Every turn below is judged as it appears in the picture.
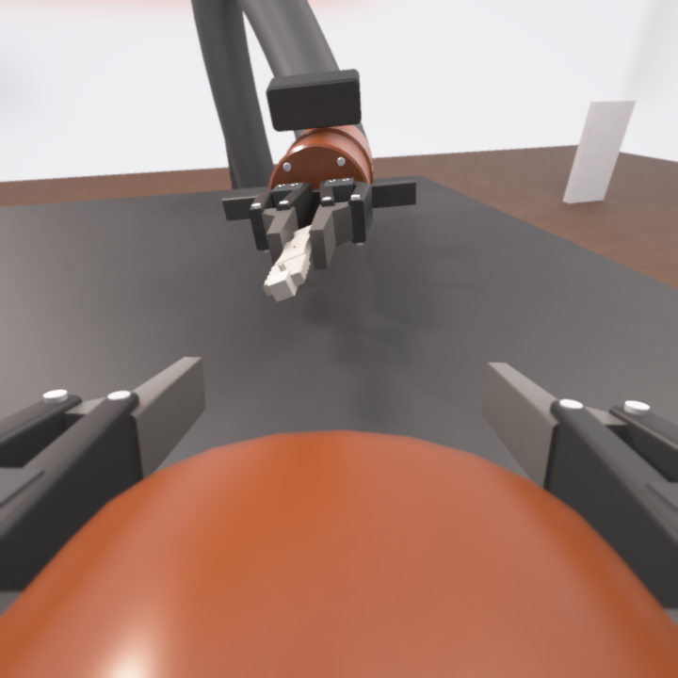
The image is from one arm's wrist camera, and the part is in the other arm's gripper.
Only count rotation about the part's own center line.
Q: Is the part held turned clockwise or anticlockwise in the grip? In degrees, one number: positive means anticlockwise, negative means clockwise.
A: 17
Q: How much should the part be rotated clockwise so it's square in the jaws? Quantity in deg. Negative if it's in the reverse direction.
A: 17
